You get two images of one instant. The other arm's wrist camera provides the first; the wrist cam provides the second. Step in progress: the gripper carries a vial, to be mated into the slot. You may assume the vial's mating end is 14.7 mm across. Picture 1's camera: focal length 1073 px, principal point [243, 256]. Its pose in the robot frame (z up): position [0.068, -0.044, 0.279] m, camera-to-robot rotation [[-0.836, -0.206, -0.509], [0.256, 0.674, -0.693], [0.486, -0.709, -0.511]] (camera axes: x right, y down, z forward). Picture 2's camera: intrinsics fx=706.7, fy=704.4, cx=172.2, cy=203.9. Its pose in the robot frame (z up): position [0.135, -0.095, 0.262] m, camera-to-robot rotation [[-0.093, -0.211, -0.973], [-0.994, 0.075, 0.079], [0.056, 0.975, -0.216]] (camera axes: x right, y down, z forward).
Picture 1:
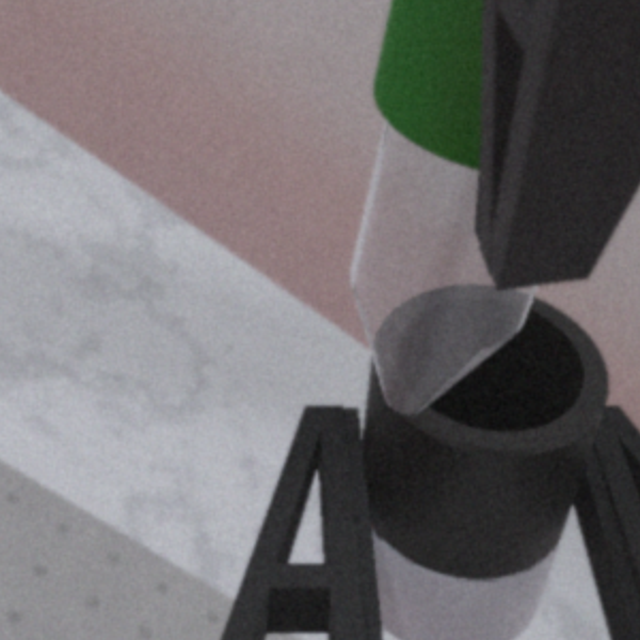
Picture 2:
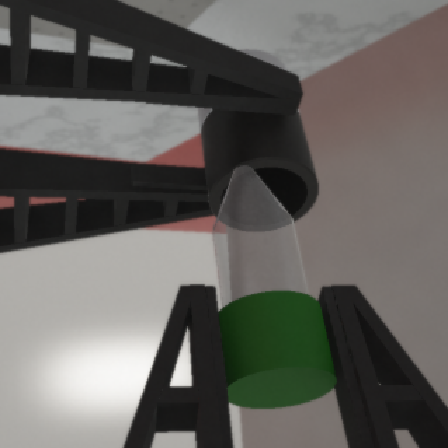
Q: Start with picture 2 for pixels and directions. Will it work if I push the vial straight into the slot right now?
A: Not yet. Swing the vial's tail end 7° toward the camera, pivoting on its tip. Move the vial 3 mm right and 11 mm away from the camera. Then push it straight in.
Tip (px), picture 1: [404, 399]
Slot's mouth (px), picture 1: [489, 360]
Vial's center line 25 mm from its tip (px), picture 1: [473, 171]
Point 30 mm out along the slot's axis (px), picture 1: [547, 94]
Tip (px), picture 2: [243, 171]
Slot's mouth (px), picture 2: [264, 197]
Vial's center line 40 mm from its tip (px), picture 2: [276, 369]
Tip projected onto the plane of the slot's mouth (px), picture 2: [241, 163]
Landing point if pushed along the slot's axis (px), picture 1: [402, 414]
